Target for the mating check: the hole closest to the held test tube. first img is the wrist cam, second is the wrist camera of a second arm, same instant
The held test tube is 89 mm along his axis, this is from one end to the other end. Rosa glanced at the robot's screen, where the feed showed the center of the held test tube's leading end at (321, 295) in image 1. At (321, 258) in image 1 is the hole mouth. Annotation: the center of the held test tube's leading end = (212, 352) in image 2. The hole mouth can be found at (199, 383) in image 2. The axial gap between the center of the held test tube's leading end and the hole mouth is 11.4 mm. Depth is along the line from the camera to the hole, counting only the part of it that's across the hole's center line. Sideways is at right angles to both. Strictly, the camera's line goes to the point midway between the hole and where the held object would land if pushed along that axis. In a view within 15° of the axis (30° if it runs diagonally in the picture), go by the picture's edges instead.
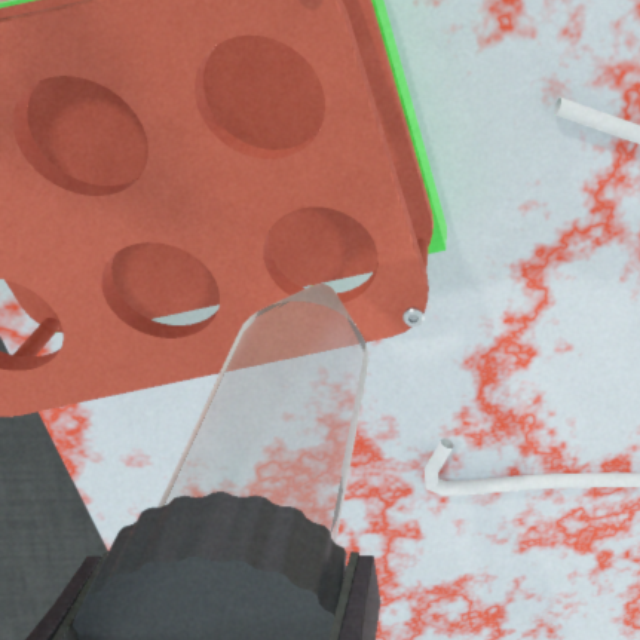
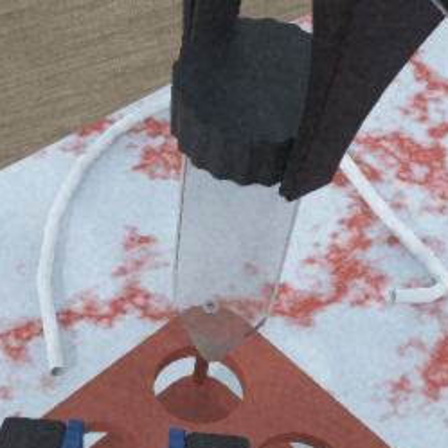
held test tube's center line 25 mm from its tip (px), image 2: (222, 296)
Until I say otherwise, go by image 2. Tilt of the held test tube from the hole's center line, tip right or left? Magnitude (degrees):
0°
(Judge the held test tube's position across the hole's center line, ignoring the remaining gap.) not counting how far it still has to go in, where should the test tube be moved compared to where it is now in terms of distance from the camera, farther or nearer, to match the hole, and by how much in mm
nearer, 4 mm
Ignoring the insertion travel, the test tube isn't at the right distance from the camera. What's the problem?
It's too far from the camera.
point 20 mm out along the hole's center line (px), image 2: (205, 343)
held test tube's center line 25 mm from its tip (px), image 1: (302, 358)
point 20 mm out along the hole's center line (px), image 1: (306, 300)
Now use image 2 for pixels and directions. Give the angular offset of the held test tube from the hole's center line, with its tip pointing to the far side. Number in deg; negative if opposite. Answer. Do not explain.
0
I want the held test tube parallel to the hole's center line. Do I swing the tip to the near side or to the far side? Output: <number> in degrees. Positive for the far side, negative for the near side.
0
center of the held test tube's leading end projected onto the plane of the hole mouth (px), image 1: (329, 272)
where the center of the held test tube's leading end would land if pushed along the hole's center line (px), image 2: (208, 374)
